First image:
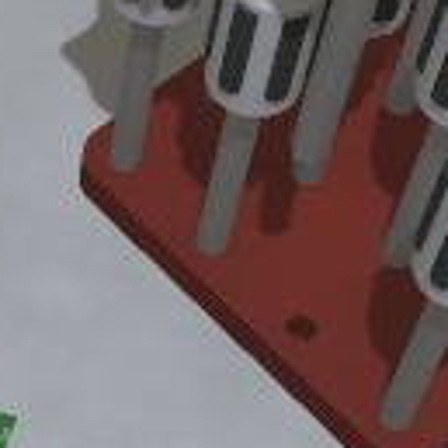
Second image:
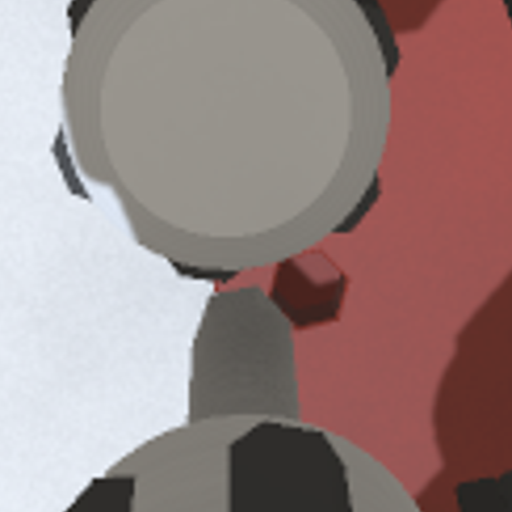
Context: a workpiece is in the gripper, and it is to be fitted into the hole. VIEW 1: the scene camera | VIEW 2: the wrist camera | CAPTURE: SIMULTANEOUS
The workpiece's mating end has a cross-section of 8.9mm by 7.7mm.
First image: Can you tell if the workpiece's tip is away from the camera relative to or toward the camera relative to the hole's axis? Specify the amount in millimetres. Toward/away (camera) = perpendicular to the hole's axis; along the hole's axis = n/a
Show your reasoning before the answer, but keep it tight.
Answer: Tip at (307,151), hole at (301,327)
Gap along the axis ≈ 69.6 mm
Pushed straight in, it lands at (258,308)
Its miss has a component of 5.4 px away from the camera
Scale that way ≈ 3.09 px/mm
Offset = 5.4 / 3.09 = 1.7 mm
Answer: Away, 1.7 mm
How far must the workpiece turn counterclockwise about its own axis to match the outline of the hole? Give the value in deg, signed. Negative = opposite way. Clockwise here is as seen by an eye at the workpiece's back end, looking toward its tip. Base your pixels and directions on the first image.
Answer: +3
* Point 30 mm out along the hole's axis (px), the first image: (323,264)
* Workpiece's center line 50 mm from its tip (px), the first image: (350,10)
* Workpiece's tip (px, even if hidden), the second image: (242,330)
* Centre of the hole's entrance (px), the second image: (308,290)
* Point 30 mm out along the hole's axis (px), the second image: (316,346)
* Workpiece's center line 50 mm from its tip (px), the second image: (245,477)
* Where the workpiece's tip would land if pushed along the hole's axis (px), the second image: (239,200)
